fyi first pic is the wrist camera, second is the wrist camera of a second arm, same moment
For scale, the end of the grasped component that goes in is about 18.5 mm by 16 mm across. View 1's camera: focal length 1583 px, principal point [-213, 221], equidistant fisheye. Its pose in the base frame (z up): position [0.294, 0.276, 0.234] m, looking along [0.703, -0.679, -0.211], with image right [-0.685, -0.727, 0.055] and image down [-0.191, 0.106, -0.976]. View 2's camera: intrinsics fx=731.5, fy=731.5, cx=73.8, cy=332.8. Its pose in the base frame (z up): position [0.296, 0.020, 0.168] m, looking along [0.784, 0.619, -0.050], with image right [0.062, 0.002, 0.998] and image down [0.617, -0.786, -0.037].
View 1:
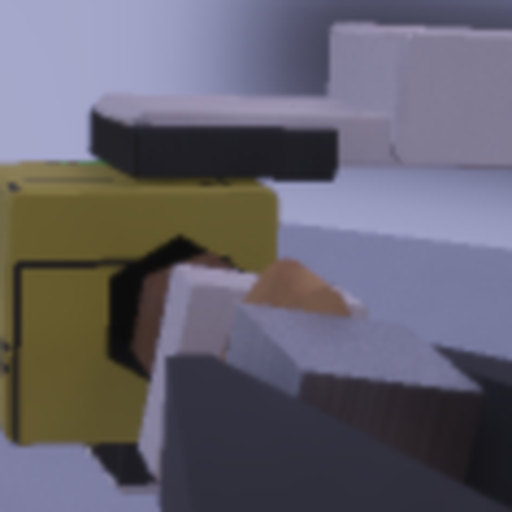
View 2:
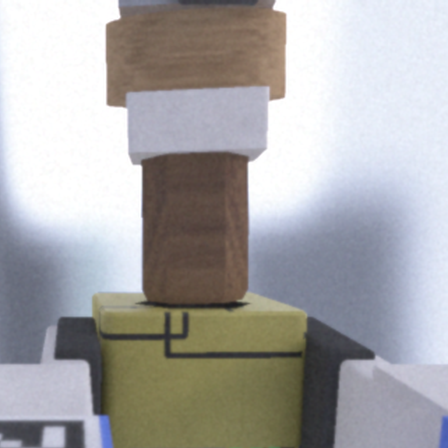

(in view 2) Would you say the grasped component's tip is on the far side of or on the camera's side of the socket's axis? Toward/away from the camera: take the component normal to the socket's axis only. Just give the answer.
Camera's side
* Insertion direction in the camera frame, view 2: [0.00, 0.99, 0.15]
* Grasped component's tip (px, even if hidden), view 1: [195, 317]
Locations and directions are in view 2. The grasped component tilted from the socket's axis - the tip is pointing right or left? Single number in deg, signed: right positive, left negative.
1
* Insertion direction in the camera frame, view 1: [0.00, -0.17, 0.99]
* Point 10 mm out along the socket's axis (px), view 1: [196, 334]
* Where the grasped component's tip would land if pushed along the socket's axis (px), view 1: [193, 316]
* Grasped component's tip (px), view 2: [194, 300]
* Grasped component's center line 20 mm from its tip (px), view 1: [232, 359]
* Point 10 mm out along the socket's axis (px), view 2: [194, 247]
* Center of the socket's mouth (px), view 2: [192, 303]
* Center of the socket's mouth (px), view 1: [177, 315]
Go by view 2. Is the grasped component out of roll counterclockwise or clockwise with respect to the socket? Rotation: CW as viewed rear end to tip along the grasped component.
Clockwise
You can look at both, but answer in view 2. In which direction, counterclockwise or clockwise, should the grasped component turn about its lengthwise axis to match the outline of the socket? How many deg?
Counterclockwise, 9°
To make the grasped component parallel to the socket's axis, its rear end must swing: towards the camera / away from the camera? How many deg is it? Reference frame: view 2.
Towards, 1°
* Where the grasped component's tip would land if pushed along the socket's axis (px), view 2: [194, 304]
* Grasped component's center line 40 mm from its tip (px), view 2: [194, 65]
